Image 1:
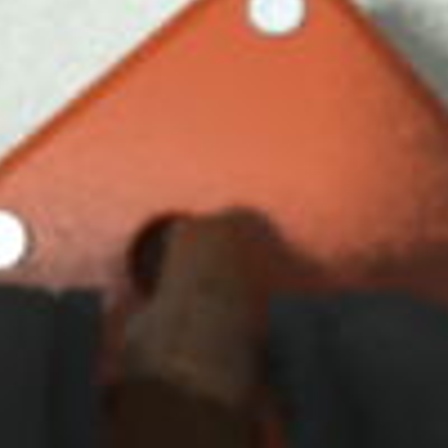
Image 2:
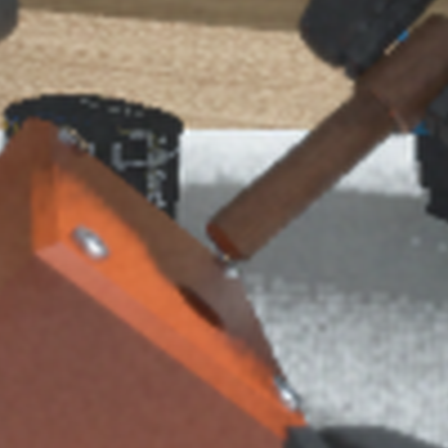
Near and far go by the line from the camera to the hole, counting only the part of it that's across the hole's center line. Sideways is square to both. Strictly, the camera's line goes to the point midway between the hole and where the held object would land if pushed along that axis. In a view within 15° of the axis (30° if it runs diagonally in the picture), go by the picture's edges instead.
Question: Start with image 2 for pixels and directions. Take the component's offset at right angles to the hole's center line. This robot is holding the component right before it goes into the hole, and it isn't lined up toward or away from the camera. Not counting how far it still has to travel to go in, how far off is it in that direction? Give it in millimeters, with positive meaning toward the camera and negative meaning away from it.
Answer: -0.7 mm
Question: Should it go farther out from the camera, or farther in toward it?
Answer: Farther in toward the camera, 0.7 mm.
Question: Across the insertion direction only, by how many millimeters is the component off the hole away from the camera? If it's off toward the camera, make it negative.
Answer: +0.7 mm
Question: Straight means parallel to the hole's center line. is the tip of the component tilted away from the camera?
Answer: no
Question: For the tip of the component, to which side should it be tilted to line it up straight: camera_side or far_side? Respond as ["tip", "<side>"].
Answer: ["tip", "far_side"]
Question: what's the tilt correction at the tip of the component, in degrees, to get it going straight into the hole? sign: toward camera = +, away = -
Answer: -17°
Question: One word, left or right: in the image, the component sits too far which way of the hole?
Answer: left
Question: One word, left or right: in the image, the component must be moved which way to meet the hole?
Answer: right
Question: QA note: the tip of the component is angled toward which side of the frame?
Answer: Left
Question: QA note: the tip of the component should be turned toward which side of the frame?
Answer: Right
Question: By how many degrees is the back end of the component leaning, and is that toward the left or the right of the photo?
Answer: 5°, toward the right.
